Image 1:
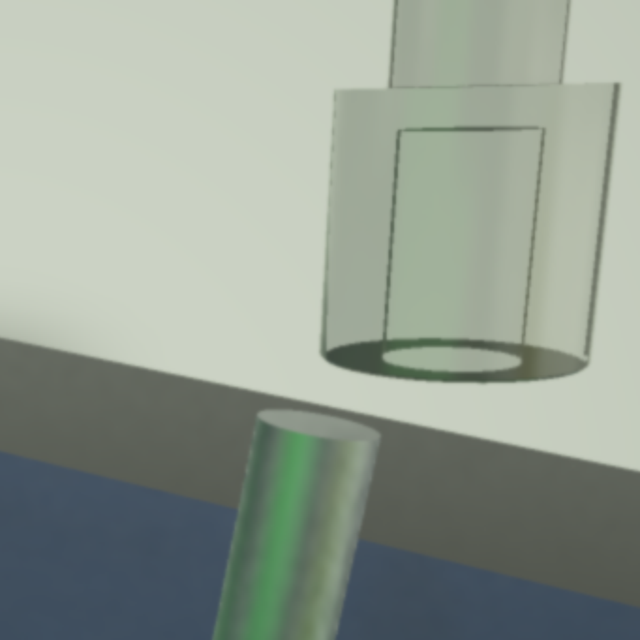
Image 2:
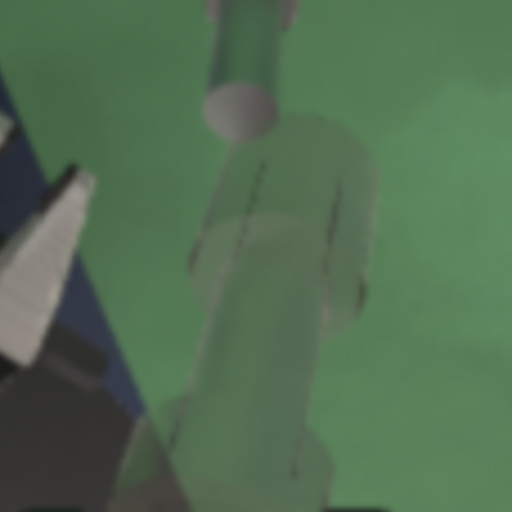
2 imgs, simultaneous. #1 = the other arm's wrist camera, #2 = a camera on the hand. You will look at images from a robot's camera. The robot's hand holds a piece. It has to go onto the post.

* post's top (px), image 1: (318, 424)
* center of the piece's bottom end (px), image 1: (451, 358)
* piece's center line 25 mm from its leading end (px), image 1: (476, 55)
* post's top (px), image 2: (241, 112)
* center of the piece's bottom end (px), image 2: (301, 178)
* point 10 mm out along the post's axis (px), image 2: (236, 158)
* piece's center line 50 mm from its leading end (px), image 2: (233, 457)
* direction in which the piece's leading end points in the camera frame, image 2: [0.22, -0.74, 0.63]
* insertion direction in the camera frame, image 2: [0.10, -0.81, 0.58]
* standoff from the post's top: 7.1 mm
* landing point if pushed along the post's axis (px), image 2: (302, 146)
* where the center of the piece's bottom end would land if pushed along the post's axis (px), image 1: (432, 437)

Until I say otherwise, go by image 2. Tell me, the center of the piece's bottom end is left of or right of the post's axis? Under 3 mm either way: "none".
right

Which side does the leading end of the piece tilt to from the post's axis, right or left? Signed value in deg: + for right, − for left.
7.0

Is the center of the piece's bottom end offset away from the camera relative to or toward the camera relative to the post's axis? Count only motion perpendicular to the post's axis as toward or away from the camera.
away

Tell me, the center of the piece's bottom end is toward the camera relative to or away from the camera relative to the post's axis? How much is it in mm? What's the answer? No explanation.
away, 5.4 mm

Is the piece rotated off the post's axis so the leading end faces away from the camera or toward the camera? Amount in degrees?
away, 5.1 degrees

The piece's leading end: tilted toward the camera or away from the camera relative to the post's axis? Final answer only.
away

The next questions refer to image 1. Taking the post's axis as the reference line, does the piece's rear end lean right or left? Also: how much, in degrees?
left, 8.2 degrees
